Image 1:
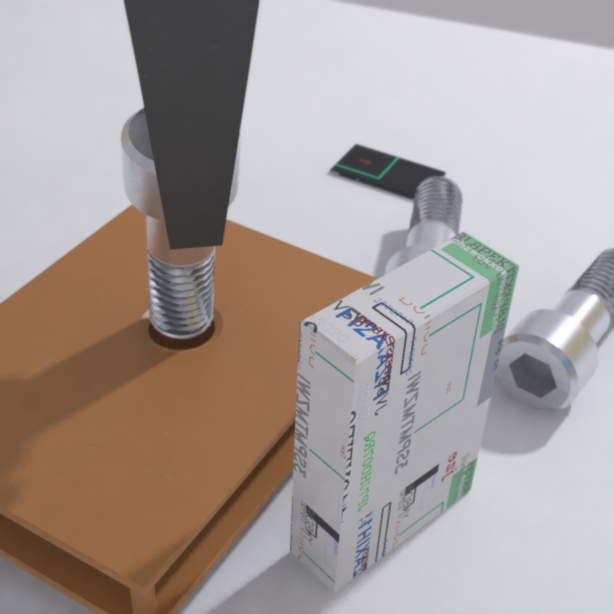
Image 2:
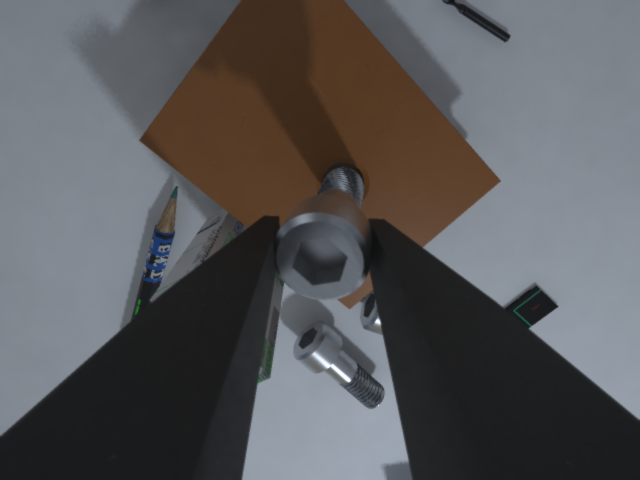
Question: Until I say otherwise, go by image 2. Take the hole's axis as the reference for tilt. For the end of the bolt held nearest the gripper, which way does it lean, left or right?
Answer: left
